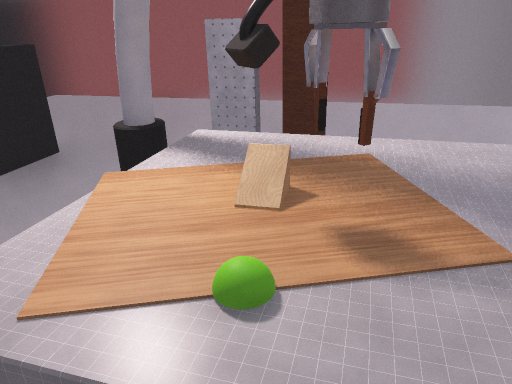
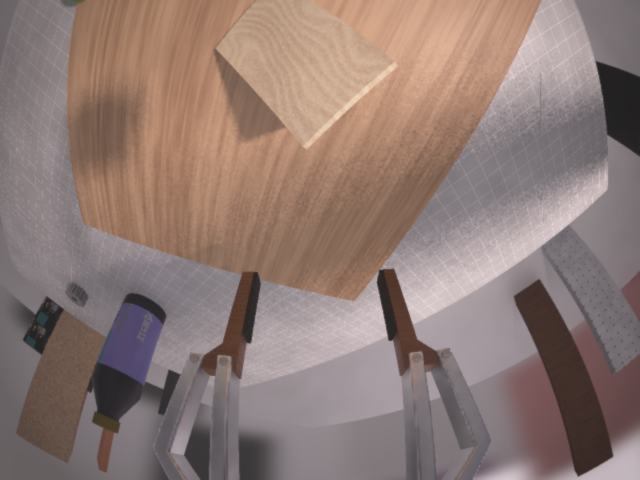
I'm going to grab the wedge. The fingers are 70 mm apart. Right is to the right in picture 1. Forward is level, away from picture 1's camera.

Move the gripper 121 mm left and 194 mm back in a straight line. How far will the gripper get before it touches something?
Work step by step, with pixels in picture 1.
Path of the gripper's tip: [340, 136] to [232, 207]
Height above the table: 46 mm to 46 mm
After 84 mm, a finger hits the wedge at [288, 145].
Answer: About 84 mm
